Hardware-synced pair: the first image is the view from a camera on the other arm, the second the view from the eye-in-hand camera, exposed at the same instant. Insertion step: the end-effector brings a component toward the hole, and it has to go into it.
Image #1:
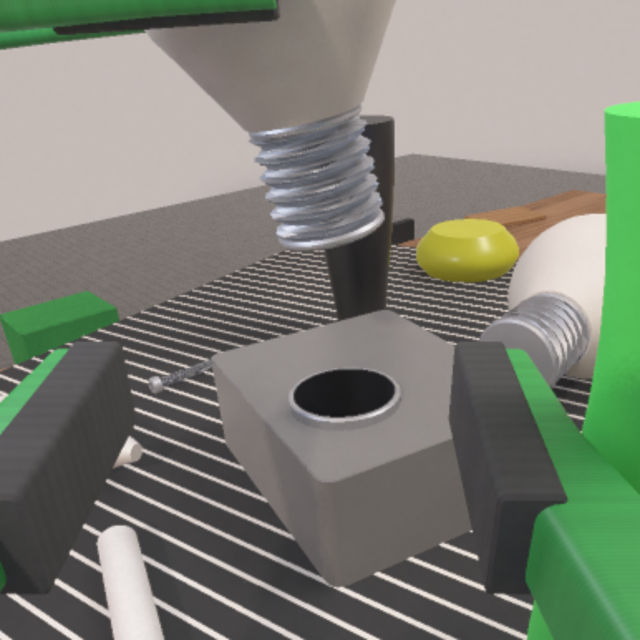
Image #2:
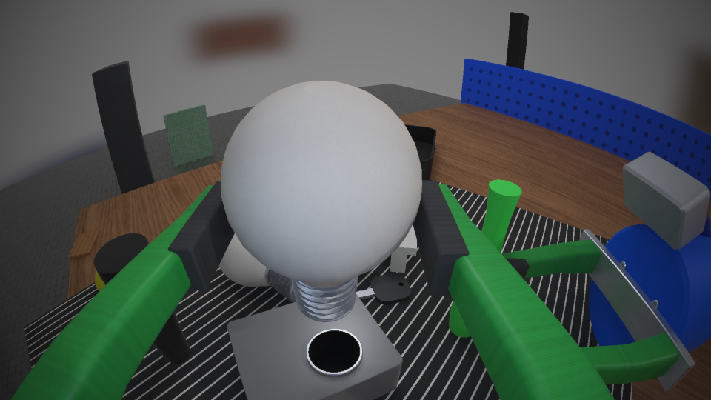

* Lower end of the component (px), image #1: (332, 231)
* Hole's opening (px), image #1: (344, 391)
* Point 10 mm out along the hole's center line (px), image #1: (341, 356)
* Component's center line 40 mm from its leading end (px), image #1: (286, 42)
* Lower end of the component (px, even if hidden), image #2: (325, 297)
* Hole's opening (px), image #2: (334, 350)
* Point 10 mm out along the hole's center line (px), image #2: (333, 339)
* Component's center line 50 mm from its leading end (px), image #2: (322, 206)
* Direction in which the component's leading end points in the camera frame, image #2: [-0.04, 0.77, 0.64]
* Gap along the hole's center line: 41.5 mm
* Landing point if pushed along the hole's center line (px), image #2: (331, 350)
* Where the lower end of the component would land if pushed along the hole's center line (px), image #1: (344, 388)
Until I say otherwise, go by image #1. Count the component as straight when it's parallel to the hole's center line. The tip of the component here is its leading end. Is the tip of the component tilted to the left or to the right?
The tip is tilted to the right.
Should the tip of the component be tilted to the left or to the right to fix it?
The tip should be tilted to the left.
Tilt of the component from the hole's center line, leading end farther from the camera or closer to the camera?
Farther
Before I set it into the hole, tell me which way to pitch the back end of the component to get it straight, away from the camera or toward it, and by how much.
Away from the camera by 2°
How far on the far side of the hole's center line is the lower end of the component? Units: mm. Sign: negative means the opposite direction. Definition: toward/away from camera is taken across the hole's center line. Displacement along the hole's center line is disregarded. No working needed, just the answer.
1.6
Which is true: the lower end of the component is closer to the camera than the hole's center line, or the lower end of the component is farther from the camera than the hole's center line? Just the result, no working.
Farther
